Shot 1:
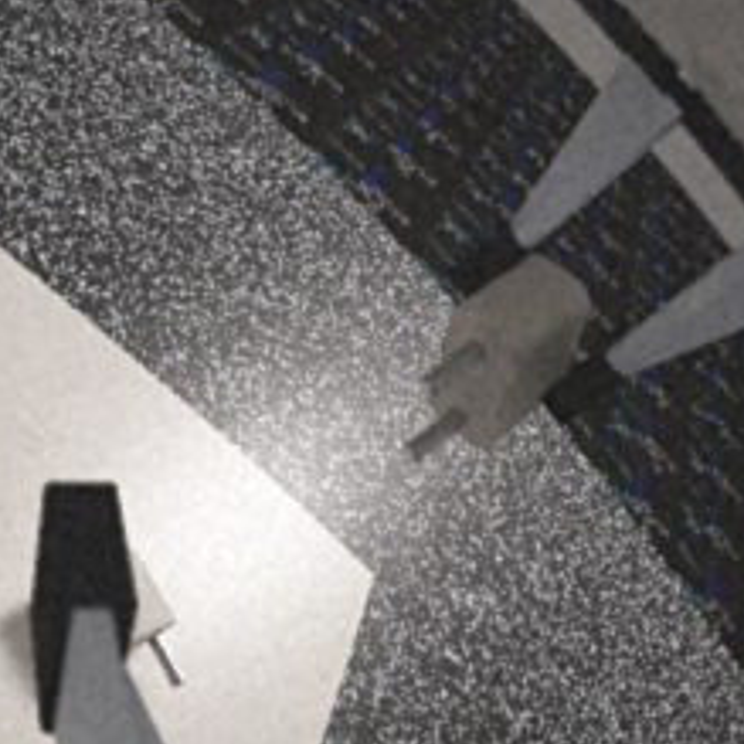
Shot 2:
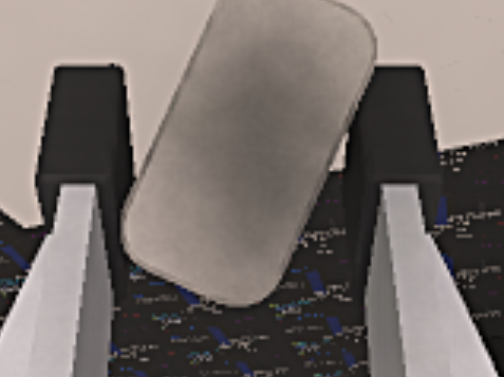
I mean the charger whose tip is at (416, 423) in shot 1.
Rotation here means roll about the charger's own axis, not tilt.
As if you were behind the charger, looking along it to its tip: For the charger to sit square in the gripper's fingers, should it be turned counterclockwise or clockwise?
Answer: counterclockwise
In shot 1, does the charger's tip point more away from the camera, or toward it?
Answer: toward
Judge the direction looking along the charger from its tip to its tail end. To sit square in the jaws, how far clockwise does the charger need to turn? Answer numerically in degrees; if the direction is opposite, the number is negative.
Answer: 24
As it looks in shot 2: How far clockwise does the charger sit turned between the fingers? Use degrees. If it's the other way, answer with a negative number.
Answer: 24
